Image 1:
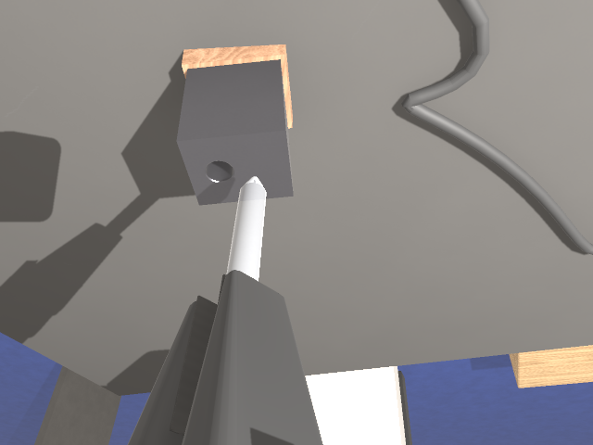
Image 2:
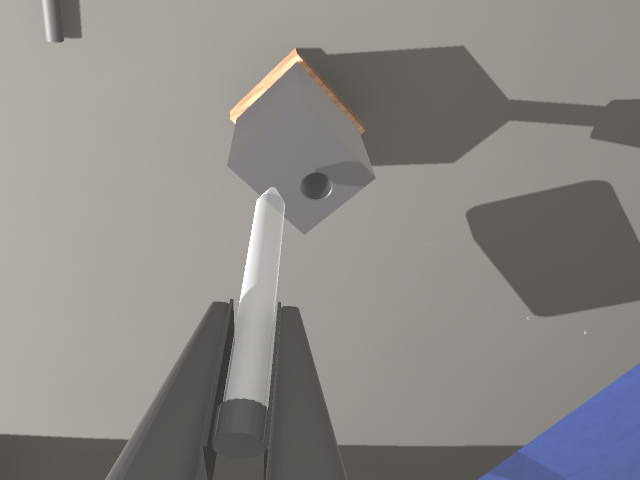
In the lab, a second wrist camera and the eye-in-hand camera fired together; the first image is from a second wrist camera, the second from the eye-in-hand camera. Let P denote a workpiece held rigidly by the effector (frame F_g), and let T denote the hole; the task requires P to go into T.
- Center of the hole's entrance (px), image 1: (219, 172)
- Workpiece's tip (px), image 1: (254, 178)
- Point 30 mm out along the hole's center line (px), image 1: (215, 239)
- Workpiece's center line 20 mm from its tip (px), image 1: (249, 219)
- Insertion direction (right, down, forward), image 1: [-0.06, -0.77, 0.64]
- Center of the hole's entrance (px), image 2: (316, 186)
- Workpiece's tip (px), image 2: (272, 189)
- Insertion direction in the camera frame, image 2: [-0.07, -0.55, 0.83]
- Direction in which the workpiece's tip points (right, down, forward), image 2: [0.01, -0.67, 0.74]
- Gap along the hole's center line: 11.9 mm
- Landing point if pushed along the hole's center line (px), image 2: (273, 172)
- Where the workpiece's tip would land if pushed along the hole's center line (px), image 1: (254, 154)
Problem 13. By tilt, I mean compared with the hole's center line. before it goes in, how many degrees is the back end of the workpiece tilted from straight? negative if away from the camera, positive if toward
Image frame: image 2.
-8°
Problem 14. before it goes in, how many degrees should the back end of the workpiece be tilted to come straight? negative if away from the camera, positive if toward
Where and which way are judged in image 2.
+8°
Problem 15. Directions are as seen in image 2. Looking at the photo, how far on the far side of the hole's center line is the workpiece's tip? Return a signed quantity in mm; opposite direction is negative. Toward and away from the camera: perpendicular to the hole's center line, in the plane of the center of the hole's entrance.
-5.9
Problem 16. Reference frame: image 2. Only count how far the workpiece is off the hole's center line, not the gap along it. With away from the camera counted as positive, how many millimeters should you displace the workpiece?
5.9 mm
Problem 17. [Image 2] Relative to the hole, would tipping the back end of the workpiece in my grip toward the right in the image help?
Yes
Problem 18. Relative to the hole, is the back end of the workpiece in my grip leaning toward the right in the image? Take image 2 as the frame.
No
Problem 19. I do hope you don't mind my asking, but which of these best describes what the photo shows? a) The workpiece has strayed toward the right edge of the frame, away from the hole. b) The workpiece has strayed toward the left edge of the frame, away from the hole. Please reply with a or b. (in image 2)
b
